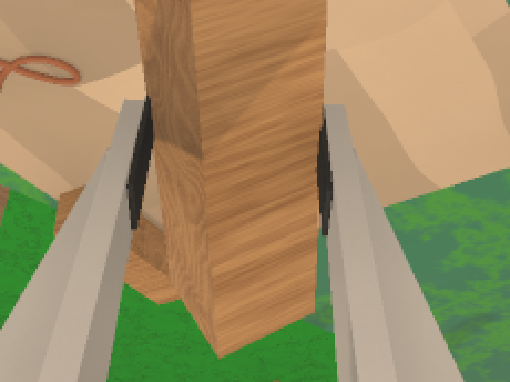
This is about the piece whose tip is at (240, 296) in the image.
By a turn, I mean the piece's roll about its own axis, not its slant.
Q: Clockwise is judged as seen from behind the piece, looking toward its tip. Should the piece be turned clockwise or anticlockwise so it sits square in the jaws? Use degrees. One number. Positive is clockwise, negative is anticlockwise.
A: 31
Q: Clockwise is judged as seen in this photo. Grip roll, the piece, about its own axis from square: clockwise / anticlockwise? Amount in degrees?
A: Anticlockwise, 31 degrees
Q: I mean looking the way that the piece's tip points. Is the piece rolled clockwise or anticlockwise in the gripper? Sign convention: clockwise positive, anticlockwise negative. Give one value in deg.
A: -31
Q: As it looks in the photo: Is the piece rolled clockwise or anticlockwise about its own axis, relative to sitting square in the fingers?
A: Anticlockwise
